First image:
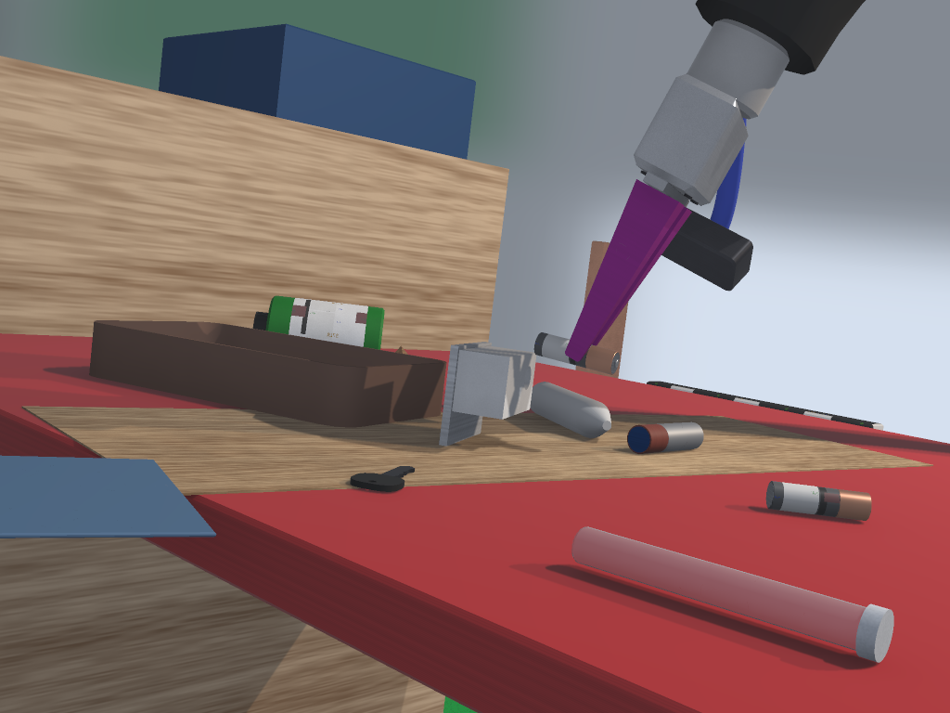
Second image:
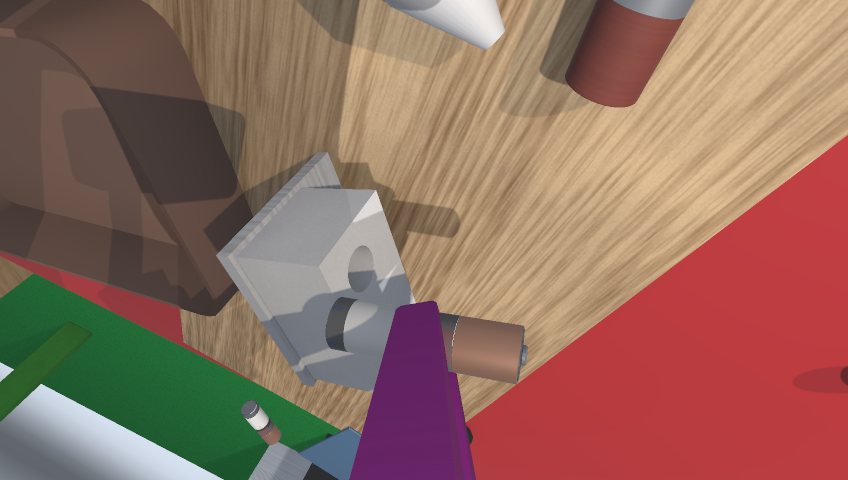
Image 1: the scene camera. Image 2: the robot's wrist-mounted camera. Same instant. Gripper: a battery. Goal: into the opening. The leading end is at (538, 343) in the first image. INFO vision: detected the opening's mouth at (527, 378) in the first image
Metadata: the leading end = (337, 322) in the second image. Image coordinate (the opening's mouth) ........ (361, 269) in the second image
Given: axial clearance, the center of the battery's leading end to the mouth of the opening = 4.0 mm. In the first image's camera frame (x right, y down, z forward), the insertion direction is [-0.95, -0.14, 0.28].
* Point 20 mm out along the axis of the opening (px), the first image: (559, 382)
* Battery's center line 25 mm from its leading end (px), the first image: (576, 353)
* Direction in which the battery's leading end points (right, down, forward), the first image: [-0.88, -0.24, 0.41]
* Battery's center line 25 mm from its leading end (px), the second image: (424, 337)
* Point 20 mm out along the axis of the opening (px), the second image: (419, 275)
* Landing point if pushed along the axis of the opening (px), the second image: (325, 320)
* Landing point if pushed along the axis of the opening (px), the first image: (532, 342)
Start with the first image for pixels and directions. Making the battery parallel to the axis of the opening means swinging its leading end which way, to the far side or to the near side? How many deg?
8° to the near side
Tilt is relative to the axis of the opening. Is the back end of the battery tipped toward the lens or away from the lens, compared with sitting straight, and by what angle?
Toward the lens, 8°
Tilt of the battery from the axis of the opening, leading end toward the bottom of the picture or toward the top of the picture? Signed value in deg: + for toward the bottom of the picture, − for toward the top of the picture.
-6
